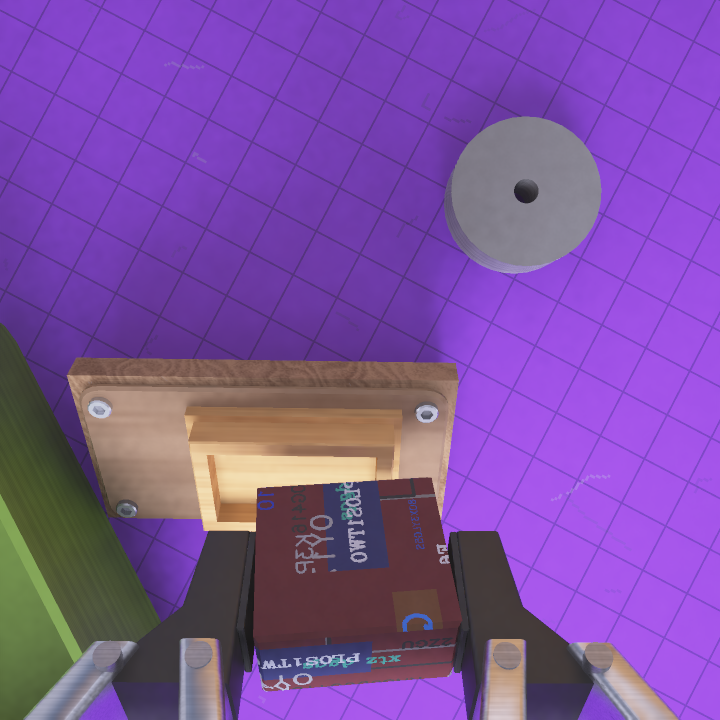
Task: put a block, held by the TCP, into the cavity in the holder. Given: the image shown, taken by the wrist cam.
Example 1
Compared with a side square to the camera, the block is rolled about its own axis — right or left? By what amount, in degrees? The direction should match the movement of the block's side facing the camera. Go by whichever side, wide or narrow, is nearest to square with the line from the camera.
3° right
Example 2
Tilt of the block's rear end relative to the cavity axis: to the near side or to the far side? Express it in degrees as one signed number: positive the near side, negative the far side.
-4
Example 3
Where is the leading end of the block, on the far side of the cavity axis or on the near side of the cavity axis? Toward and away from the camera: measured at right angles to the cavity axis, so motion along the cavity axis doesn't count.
near side
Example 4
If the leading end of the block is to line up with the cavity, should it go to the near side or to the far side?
far side
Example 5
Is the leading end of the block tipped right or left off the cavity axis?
left
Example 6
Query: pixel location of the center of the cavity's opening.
[293, 490]
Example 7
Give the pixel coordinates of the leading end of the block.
[344, 509]
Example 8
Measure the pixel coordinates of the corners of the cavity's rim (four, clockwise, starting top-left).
[206, 454], [377, 457], [374, 524], [217, 521]
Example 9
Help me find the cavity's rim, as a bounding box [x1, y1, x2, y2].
[206, 454, 377, 524]
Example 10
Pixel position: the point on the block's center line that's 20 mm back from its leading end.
[352, 591]
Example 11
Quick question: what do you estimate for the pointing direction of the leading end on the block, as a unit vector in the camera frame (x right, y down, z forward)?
[-0.08, -0.64, 0.76]
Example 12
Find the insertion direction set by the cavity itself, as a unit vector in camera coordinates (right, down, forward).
[0.01, -0.59, 0.81]
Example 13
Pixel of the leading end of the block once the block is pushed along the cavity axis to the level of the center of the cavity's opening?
[346, 461]
